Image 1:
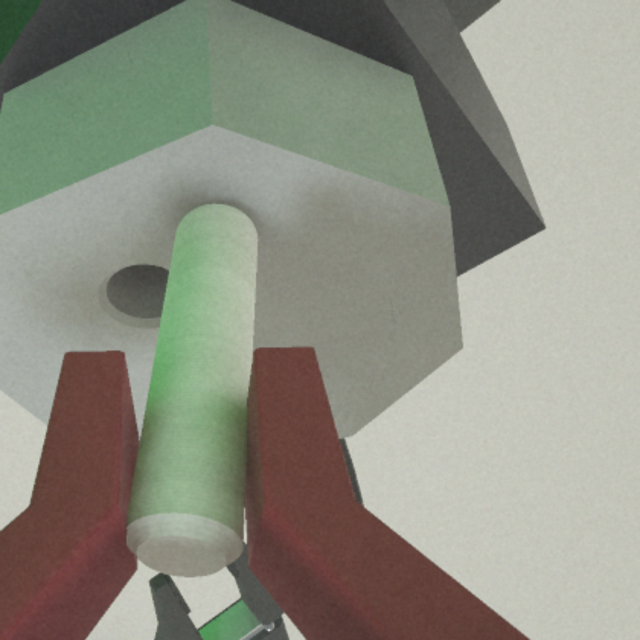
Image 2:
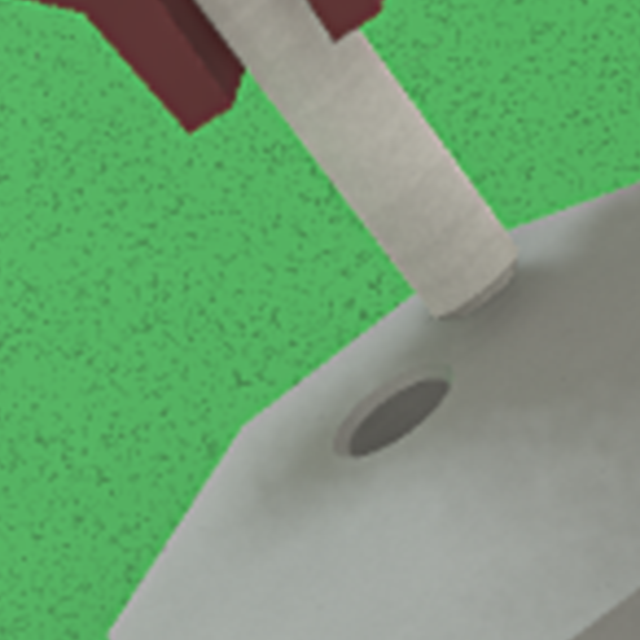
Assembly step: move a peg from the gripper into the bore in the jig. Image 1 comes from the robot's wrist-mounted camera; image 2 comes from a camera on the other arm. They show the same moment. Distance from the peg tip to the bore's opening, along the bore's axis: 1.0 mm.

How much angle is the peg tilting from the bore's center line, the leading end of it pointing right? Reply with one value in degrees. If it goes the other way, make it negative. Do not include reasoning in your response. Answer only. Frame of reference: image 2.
3
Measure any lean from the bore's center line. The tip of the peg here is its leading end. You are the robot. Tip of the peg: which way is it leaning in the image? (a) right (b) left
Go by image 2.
a
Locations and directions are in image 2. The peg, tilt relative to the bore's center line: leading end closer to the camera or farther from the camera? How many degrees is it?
Closer, 10 degrees
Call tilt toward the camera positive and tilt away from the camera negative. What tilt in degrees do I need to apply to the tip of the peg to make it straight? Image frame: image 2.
-10°
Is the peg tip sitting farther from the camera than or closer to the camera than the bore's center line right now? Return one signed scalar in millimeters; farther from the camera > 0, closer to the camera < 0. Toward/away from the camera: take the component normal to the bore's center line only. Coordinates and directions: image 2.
11
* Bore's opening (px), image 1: (145, 298)
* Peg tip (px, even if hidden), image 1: (217, 234)
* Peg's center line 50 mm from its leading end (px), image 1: (185, 517)
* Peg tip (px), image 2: (483, 292)
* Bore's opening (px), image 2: (392, 410)
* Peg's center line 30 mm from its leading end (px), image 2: (326, 81)
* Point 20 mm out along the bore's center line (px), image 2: (295, 271)
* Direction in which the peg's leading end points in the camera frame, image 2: [0.62, 0.71, 0.34]
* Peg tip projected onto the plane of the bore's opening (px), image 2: (487, 299)
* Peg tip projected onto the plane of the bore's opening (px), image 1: (216, 230)
